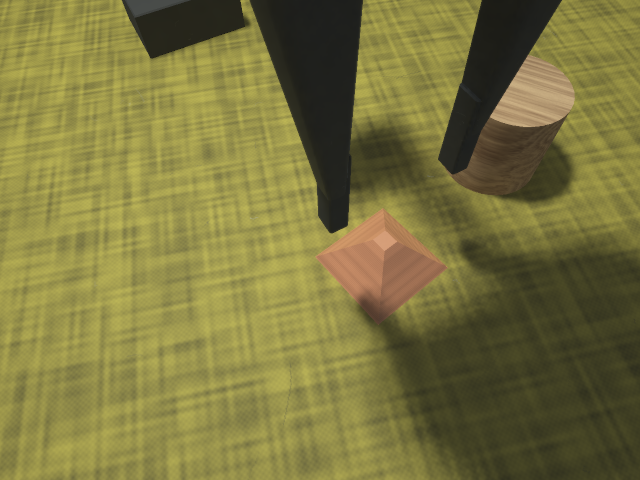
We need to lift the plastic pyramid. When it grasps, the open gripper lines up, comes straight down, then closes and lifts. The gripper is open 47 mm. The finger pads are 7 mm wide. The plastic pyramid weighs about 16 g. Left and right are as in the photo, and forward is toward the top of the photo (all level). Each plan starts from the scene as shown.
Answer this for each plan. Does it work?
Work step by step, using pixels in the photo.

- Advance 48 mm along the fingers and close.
Open fingertips: (340, 274) and (423, 231)
Their height above the table: 10 mm
Way in: clear.
The fingers overlap it by 11 mm from their tips.
They meet a corner or a slope.
That's too steep for friction to hold.
Answer: No

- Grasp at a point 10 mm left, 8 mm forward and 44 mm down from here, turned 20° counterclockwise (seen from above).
Open fingertips: (328, 268) and (389, 204)
Their height above the table: 14 mm
Way in: clear.
The fingers overlap it by 2 mm from their tips.
They meet a corner or a slope.
That's too steep for friction to hold.
Answer: No
